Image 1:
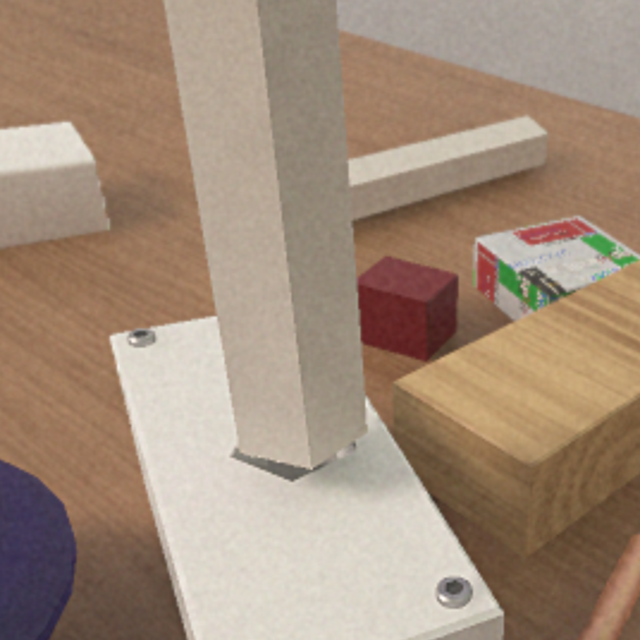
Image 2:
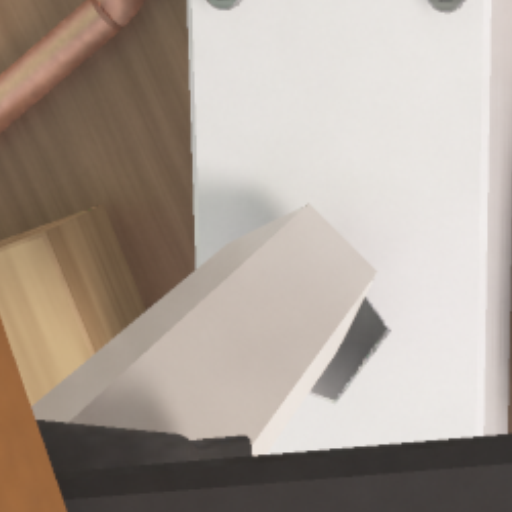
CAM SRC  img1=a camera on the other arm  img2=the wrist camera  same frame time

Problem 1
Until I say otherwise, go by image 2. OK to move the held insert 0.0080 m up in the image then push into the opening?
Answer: No. That move goes the wrong way. Turn the held insert 9 deg clockwise, as seen from its tail end. Move the held insert 0.0080 m down in the image. Then push it straight in.
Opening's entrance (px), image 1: [295, 440]
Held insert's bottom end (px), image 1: [302, 433]
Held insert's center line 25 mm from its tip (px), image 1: [286, 296]
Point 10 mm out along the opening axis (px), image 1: [290, 392]
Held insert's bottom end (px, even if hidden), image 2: [299, 280]
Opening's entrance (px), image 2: [309, 327]
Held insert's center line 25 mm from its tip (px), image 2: [251, 334]
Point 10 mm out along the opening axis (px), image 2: [292, 346]
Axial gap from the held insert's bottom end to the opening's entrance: 0.0071 m
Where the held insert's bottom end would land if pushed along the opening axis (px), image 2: [311, 269]
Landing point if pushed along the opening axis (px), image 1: [306, 467]
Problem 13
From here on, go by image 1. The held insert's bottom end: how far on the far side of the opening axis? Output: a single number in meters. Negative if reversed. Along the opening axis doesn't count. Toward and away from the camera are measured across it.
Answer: -0.0079
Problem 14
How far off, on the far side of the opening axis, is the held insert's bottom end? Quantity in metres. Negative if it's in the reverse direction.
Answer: -0.0079
